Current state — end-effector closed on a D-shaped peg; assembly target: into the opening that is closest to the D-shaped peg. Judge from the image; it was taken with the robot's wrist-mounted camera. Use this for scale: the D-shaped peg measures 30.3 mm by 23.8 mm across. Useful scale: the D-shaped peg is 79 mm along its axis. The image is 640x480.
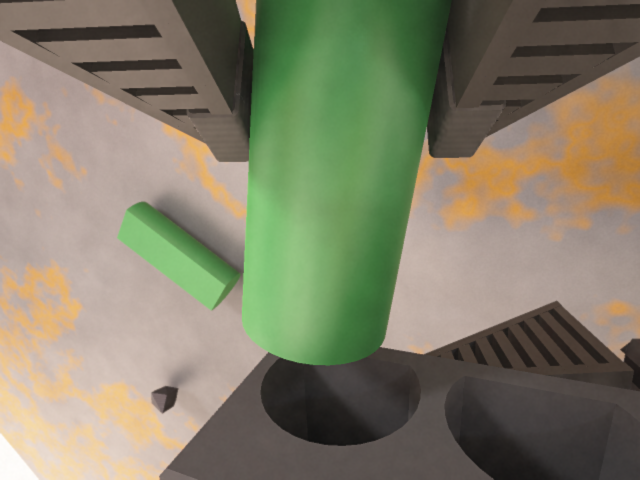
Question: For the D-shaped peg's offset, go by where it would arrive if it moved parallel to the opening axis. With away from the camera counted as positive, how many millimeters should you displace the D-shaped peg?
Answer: -4.7 mm
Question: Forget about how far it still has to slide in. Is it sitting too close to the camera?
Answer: No
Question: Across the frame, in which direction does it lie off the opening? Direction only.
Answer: left
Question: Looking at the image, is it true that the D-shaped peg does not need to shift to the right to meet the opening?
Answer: No
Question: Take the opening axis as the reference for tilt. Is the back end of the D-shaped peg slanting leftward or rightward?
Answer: It slants rightward.
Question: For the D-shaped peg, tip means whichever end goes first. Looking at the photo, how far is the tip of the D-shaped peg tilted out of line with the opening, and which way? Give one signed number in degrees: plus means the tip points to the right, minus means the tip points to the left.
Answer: -9°
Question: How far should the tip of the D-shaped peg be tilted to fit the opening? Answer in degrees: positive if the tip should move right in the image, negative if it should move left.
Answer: +9°
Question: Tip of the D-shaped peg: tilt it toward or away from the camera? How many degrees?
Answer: Toward, 3°
